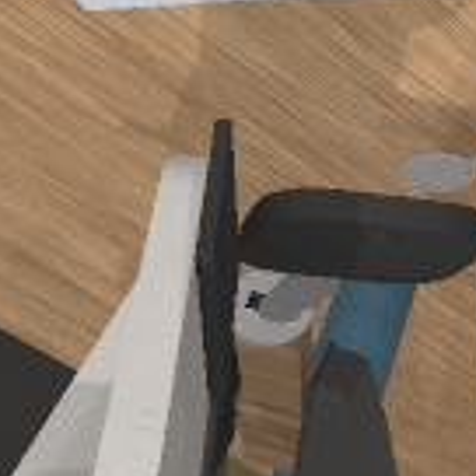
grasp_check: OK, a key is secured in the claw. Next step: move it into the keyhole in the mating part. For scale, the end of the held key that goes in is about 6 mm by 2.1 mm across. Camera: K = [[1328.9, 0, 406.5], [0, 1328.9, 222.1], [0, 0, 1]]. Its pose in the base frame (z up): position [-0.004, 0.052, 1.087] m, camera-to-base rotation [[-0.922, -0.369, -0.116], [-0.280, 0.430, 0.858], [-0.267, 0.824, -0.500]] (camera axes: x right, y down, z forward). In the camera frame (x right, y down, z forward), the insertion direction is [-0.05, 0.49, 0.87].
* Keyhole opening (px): (270,305)
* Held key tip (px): (277,315)
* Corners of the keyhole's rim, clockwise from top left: (251,290), (296,303), (290,320), (244,307)
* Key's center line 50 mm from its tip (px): (380,222)
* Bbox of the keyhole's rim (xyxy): [244, 290, 296, 320]
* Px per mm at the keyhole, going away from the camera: 6.6
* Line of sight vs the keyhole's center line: 26 degrees
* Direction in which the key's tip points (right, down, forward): [-0.29, 0.25, 0.92]
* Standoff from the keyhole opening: 5.0 mm
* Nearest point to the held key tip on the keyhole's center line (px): (269,289)
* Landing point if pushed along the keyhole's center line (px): (278,330)
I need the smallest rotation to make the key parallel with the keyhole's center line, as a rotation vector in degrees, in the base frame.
[9, 3, 18]
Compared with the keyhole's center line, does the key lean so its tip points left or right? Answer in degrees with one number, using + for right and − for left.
-12
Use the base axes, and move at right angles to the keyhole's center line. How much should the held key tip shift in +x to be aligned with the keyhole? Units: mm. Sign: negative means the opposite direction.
2.2
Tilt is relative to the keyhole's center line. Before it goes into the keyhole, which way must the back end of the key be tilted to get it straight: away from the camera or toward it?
The back end must be tilted 16° away from the camera.
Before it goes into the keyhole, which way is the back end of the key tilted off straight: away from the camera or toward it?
The back end is tilted 16° toward the camera.
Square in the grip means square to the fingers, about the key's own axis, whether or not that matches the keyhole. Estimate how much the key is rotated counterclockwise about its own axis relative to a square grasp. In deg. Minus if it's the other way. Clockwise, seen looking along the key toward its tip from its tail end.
-1
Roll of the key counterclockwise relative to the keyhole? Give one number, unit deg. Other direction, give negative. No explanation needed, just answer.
17
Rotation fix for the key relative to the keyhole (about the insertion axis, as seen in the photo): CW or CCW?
CW
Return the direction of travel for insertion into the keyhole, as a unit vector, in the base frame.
[-0.24, 0.97, -0.02]
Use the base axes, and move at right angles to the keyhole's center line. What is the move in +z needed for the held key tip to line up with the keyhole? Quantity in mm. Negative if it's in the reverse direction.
-3.3
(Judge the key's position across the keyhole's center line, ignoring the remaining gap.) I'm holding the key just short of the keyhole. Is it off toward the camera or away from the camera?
It's off toward the camera.
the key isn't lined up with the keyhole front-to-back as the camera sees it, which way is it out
forward, toward the camera
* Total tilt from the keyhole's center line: 20 degrees
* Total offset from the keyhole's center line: 4.0 mm
